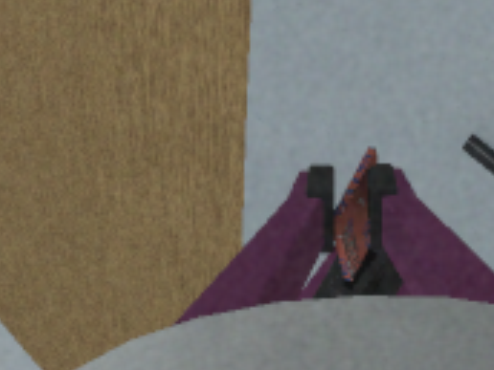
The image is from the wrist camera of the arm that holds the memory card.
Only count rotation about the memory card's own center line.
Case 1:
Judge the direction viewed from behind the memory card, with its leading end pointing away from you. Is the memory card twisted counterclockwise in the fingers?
no
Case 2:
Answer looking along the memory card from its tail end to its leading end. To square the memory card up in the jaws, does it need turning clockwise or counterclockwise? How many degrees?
counterclockwise, 24.9°
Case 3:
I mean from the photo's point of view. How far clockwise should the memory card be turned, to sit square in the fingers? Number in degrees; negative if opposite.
-24.9
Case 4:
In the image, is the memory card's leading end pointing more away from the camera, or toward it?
away
